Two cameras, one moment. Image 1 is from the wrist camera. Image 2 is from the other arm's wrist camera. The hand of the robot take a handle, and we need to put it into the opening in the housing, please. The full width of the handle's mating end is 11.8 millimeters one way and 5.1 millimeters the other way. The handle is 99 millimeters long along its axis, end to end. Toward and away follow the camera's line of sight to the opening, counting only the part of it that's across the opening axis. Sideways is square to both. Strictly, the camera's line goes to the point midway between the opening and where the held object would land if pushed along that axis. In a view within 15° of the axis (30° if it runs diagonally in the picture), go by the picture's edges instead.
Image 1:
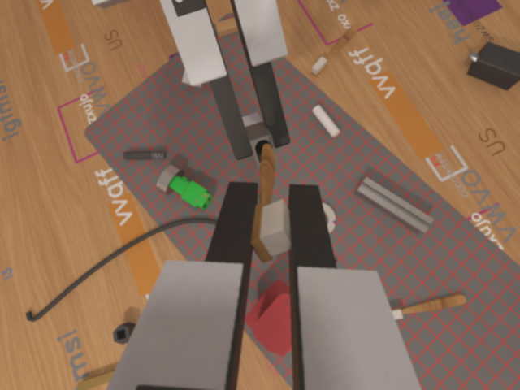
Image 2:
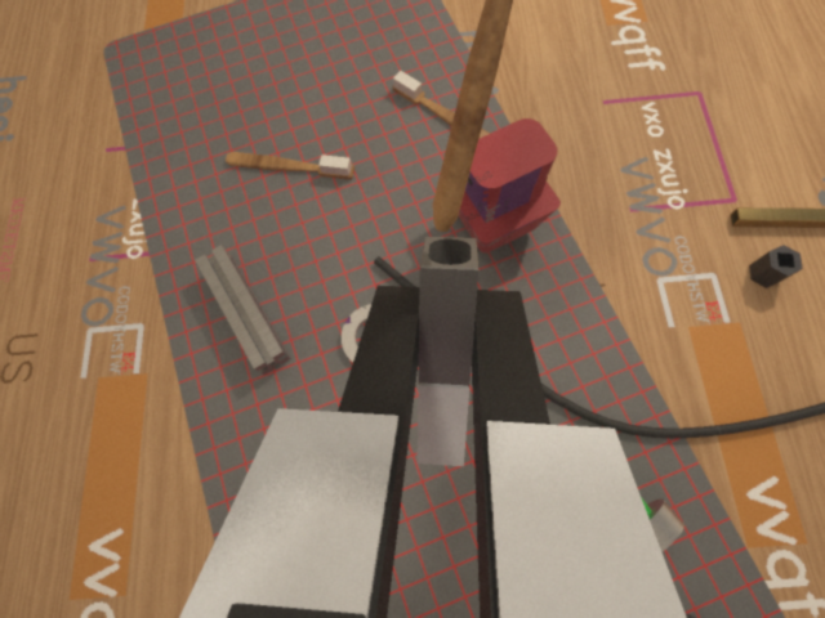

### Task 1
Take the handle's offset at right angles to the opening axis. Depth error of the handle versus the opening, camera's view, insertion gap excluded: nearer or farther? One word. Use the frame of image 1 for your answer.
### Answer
nearer
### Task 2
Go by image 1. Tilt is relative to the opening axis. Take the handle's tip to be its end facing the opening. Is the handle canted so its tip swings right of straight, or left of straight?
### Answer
Right
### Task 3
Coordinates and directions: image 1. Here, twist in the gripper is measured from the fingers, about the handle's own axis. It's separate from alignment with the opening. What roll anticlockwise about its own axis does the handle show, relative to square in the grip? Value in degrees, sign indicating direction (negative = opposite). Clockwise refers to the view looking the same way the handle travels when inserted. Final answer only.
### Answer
28
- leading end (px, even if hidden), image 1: (269, 149)
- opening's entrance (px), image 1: (265, 152)
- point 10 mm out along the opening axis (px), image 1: (267, 157)
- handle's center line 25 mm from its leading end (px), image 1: (267, 166)
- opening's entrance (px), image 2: (449, 251)
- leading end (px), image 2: (440, 226)
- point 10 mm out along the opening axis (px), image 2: (451, 214)
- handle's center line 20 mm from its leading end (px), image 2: (461, 146)
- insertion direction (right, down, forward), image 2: [-0.01, 0.87, 0.49]
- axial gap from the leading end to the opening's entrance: 8.3 mm
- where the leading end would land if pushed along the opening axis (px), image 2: (439, 256)
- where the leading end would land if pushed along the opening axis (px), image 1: (267, 145)
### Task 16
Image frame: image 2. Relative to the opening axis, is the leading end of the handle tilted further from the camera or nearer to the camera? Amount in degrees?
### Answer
0 degrees
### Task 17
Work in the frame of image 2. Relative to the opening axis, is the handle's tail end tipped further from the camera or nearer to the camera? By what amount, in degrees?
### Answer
0 degrees
